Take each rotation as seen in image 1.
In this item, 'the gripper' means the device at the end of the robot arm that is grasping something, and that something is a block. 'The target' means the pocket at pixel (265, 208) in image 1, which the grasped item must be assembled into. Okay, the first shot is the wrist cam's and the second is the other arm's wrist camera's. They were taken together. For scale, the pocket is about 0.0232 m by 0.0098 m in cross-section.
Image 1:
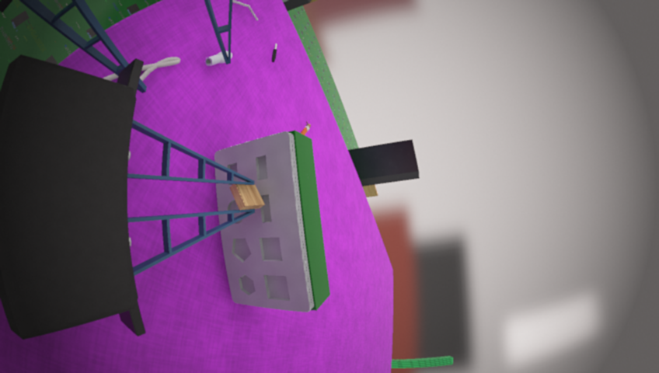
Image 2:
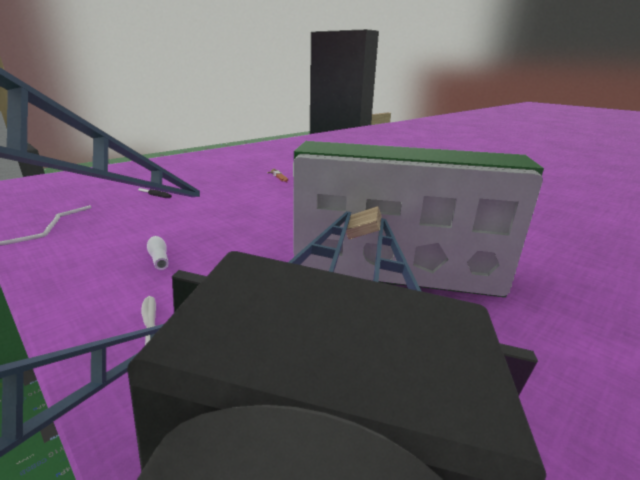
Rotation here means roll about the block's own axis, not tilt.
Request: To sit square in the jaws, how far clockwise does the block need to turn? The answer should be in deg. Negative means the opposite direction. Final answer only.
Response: 31
